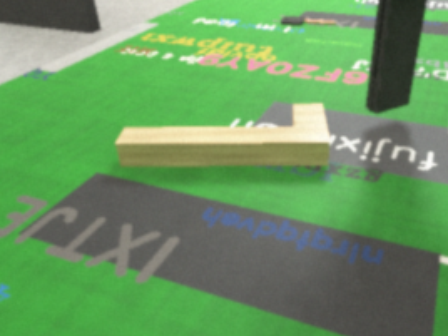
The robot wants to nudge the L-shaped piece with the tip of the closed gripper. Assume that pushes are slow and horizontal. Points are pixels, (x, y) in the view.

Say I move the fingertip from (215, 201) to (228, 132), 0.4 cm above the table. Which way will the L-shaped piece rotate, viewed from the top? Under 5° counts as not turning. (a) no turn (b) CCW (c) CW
c
